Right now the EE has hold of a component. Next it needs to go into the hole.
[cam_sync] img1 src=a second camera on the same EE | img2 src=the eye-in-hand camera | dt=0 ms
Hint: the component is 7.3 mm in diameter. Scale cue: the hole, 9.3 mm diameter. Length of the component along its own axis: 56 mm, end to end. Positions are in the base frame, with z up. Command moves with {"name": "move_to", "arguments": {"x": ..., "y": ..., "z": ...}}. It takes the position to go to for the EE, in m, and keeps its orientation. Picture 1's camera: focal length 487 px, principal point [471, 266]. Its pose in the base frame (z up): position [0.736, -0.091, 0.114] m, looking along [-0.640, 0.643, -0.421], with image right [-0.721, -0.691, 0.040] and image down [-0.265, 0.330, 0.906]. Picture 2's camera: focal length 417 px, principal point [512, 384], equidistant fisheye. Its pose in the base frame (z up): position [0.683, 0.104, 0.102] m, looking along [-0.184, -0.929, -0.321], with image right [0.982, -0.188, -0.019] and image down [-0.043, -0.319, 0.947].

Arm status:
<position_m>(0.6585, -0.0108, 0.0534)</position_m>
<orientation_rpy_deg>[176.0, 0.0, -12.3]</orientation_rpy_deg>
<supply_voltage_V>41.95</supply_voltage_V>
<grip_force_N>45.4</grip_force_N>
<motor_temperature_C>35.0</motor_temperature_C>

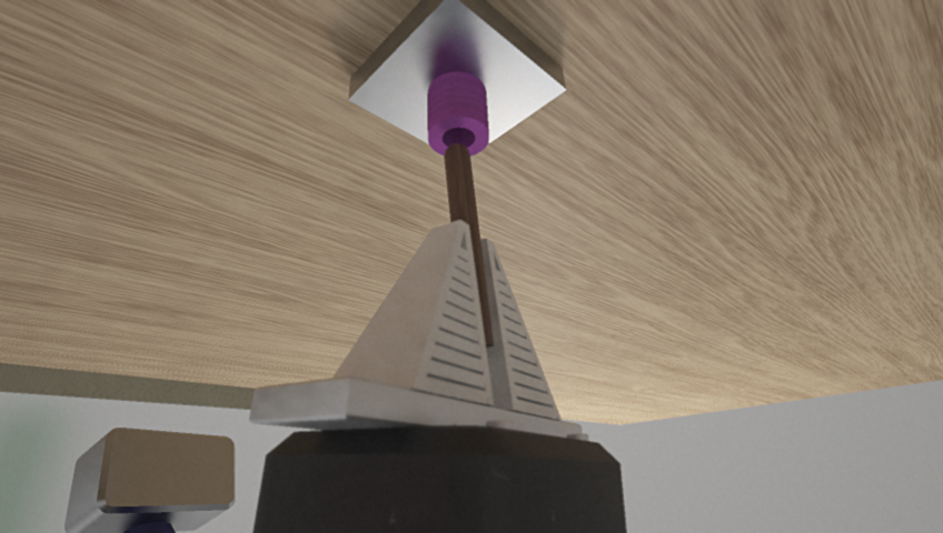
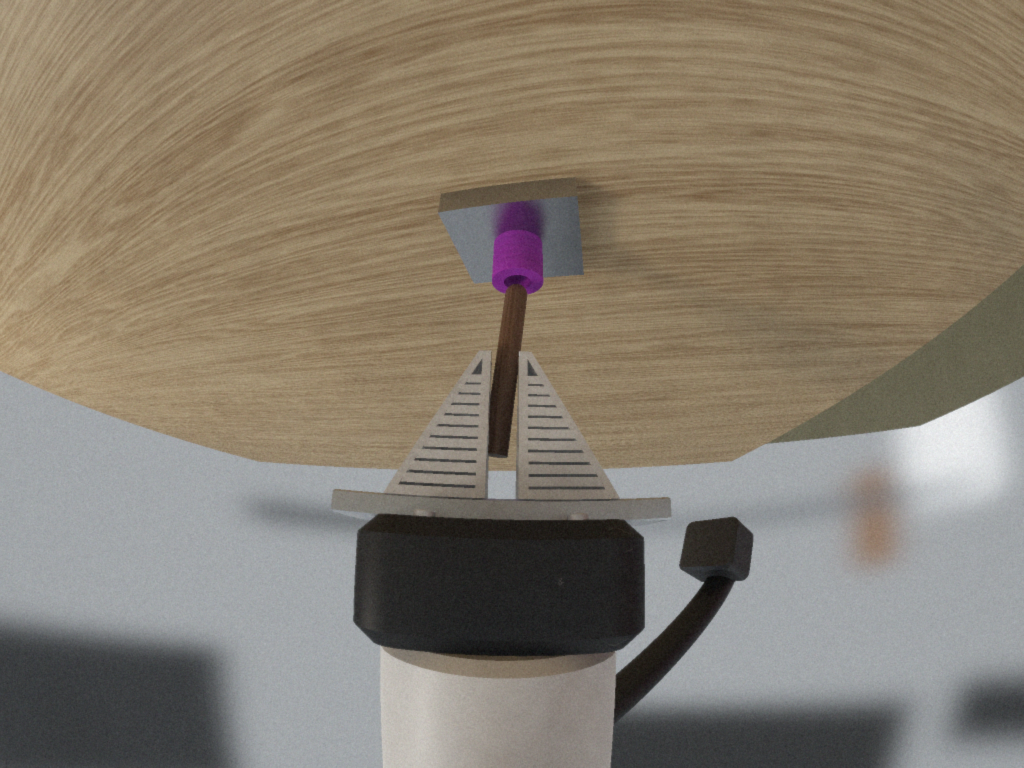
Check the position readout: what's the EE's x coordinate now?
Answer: 0.6585 m
